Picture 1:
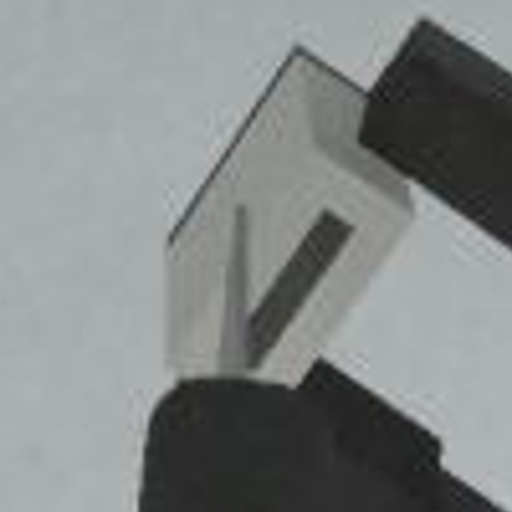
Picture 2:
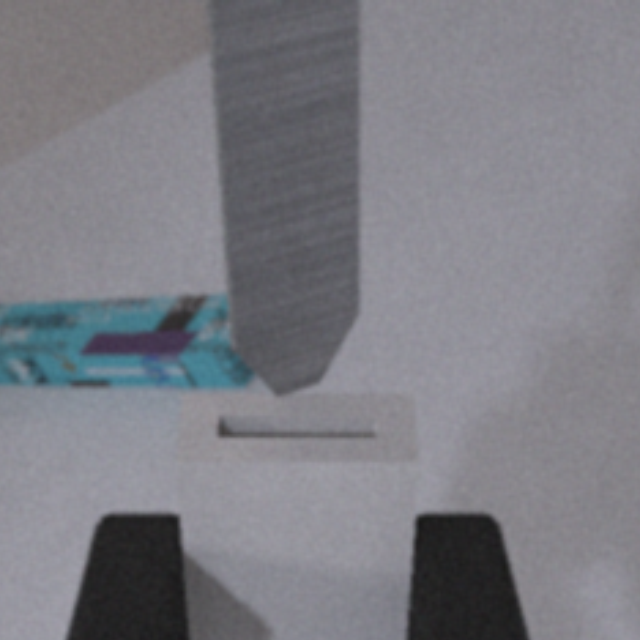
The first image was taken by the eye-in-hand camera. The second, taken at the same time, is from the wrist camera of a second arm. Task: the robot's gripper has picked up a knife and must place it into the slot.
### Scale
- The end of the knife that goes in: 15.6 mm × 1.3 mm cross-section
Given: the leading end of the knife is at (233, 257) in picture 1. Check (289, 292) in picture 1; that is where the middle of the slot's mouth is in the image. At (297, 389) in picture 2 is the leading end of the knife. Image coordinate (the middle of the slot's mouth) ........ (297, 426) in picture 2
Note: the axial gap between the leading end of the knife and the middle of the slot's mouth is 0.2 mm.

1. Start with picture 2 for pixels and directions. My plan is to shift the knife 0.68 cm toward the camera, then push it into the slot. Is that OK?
Not yet. Turn the knife 27 deg clockwise, as seen from its rear end. Then make that move, and guide it straight in.
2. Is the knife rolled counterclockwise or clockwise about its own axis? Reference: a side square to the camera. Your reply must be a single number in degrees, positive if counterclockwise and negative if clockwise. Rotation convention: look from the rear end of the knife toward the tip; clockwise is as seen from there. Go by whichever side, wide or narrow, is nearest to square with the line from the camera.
26
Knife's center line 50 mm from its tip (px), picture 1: (230, 448)
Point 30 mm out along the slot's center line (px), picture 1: (301, 397)
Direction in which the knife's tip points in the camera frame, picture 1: [0.01, -0.52, 0.85]
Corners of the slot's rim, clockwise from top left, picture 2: (218, 416), (377, 416), (378, 437), (217, 437)
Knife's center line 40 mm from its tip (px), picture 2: (286, 49)
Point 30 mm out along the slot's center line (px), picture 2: (297, 183)
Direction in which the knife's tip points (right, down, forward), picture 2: [0.03, 0.70, 0.71]
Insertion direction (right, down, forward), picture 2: [0.00, 0.69, 0.72]
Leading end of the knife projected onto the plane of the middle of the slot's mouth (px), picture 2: (297, 390)
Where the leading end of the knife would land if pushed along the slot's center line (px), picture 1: (233, 256)
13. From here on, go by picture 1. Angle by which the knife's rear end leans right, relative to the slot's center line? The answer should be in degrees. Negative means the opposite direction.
-1
